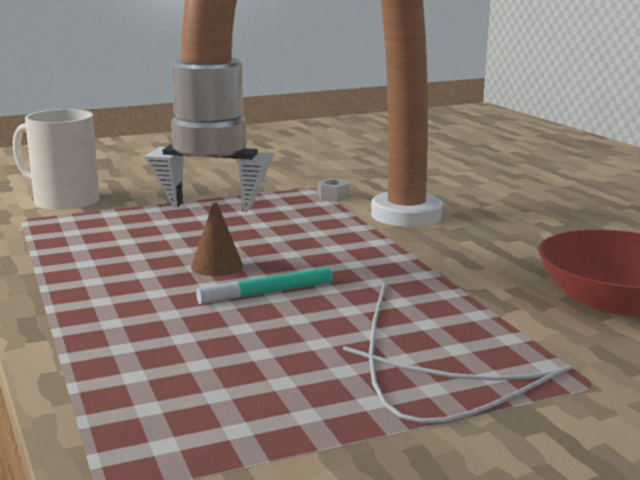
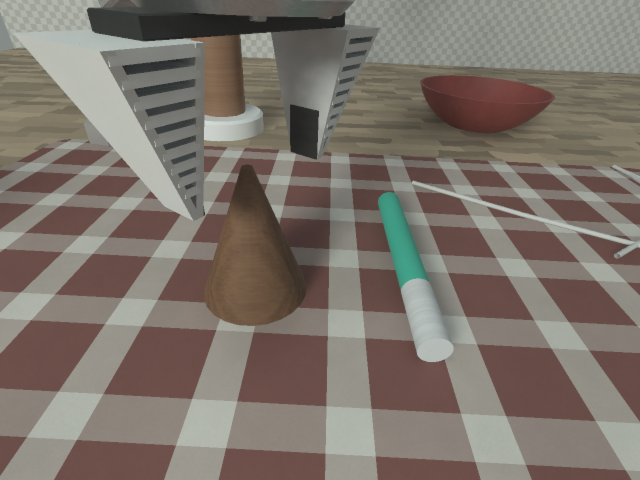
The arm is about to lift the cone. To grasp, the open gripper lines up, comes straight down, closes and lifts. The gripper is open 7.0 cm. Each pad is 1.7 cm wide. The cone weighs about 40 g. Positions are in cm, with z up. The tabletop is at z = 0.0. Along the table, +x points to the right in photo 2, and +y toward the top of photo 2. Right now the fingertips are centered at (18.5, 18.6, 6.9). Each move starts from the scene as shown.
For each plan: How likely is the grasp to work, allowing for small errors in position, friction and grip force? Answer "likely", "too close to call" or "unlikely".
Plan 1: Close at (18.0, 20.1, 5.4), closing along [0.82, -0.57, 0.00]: likely
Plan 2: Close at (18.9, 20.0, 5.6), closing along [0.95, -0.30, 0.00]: too close to call
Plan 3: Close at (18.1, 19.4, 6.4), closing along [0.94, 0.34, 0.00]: likely
